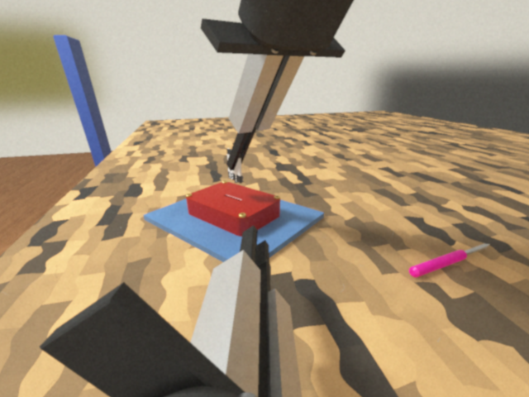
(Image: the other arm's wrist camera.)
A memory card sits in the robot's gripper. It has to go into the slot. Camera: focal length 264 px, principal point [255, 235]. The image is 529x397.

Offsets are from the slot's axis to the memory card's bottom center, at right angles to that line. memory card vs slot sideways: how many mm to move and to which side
4 mm, left

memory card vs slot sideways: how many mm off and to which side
4 mm, right

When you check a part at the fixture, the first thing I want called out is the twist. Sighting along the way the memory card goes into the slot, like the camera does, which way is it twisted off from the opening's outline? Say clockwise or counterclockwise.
clockwise

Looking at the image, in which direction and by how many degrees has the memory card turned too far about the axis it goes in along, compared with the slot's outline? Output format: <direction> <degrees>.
clockwise 13.8

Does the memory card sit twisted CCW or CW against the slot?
It sits twisted 13.8° CW.
